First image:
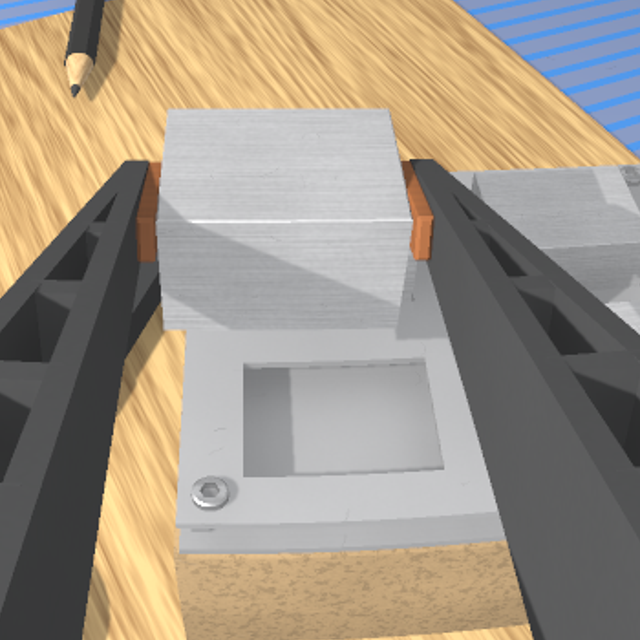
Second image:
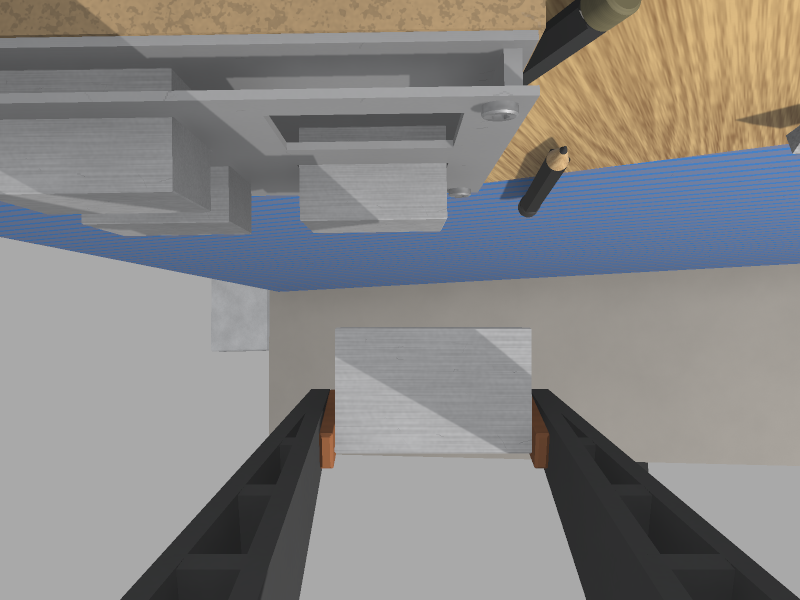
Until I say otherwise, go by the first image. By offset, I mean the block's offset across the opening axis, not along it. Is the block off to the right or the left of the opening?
It's off to the left.

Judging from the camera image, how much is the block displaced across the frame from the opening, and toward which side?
11.2 mm toward the left

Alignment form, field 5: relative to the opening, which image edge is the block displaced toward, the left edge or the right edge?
Left edge
